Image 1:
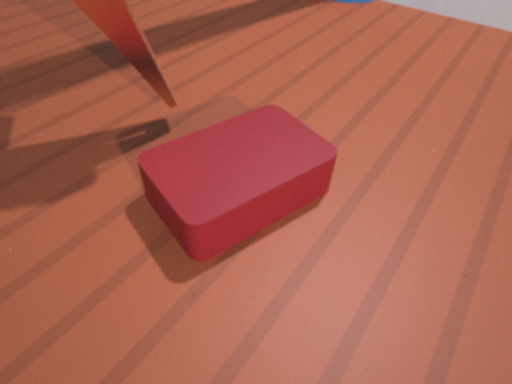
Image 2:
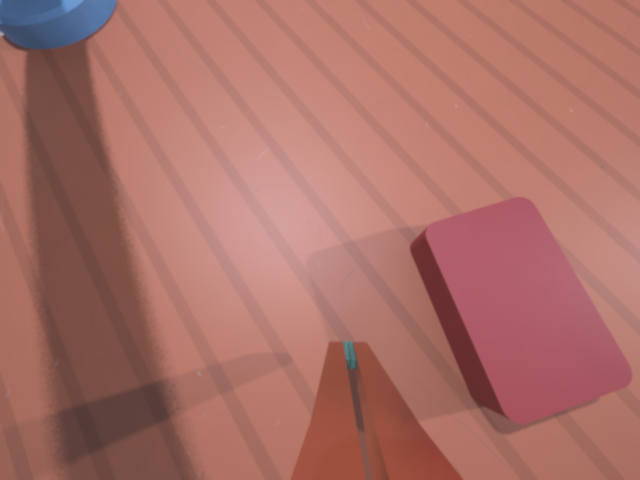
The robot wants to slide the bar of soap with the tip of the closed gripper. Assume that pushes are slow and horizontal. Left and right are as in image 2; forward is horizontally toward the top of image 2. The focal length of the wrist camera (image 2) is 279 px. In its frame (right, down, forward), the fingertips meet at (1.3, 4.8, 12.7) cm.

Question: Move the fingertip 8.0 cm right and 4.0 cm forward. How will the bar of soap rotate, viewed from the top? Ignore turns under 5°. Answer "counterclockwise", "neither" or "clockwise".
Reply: clockwise

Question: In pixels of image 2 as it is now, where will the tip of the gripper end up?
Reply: (507, 259)
